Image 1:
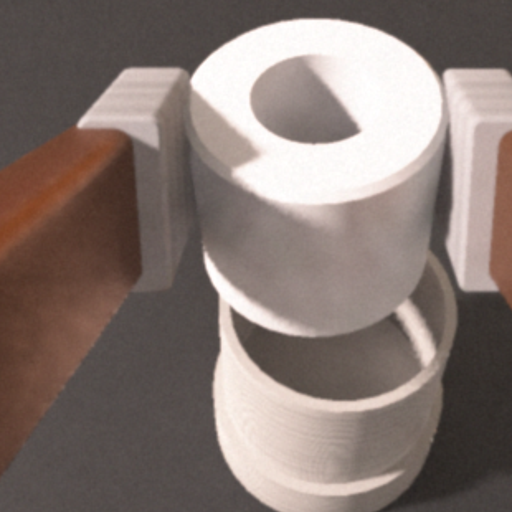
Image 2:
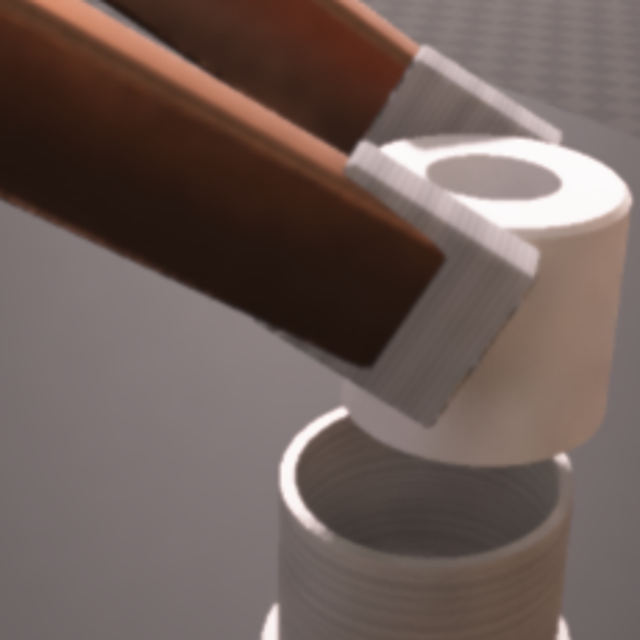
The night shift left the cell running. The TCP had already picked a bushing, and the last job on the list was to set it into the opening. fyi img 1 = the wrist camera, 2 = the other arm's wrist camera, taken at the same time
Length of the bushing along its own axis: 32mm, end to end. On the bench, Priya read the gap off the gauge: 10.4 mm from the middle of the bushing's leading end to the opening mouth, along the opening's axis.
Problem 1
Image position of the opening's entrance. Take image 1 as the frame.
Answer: (338, 301)

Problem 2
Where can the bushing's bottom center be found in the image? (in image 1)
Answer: (315, 240)

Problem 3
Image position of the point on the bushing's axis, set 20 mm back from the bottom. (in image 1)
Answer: (315, 156)

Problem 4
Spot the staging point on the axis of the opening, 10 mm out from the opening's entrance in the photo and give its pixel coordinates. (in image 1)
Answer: (342, 266)

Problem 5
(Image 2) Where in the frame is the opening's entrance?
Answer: (428, 472)

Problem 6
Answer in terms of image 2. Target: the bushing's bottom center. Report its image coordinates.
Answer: (473, 393)

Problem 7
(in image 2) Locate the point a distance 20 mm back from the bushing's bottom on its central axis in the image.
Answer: (485, 260)

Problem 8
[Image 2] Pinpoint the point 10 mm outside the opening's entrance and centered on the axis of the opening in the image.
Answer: (433, 409)

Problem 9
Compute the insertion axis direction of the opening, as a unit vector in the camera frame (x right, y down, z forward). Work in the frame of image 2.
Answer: [-0.08, 0.94, 0.34]

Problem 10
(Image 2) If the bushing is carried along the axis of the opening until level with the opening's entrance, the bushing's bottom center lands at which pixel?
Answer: (468, 458)

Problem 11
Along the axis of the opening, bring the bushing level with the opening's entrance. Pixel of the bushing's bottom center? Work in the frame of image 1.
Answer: (312, 276)

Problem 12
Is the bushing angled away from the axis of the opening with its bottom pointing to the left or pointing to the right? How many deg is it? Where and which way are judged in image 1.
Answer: Right, 3°

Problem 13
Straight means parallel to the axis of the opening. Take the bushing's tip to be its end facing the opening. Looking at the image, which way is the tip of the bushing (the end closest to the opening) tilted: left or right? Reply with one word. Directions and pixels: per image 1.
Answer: right

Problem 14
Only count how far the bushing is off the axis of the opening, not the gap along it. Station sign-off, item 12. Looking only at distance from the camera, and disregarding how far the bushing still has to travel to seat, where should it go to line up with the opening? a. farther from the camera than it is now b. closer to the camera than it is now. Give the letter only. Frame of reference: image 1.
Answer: b

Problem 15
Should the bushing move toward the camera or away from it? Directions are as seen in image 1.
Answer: toward

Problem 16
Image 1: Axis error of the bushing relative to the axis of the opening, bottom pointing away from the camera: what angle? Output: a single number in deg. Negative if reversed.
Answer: 0

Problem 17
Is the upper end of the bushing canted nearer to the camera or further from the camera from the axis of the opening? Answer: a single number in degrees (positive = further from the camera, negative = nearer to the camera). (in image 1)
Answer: 0
